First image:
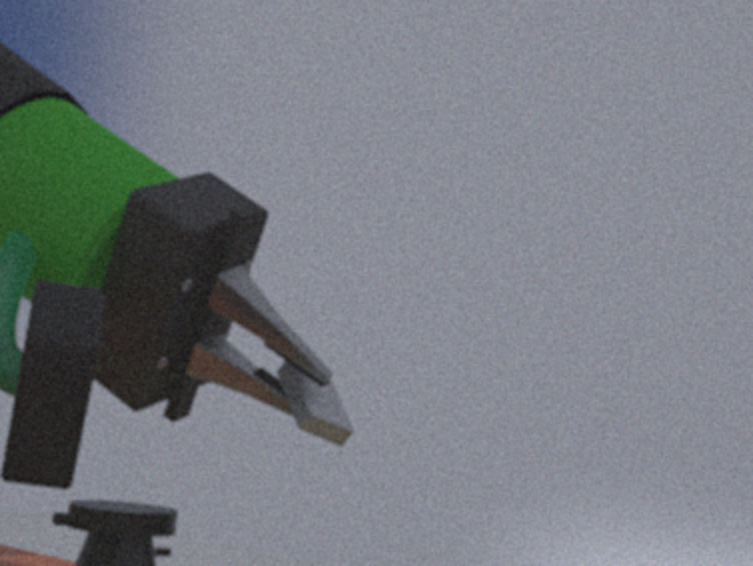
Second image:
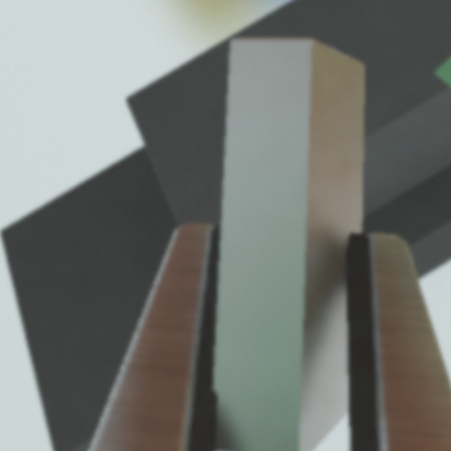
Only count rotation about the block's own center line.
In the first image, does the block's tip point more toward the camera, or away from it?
Toward
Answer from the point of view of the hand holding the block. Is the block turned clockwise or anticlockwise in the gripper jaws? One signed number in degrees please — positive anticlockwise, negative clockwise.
18
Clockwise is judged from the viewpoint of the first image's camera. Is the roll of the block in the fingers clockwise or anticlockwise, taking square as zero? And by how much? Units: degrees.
Clockwise, 18°
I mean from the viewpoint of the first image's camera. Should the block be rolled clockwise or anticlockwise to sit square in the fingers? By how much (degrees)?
Anticlockwise, 18°
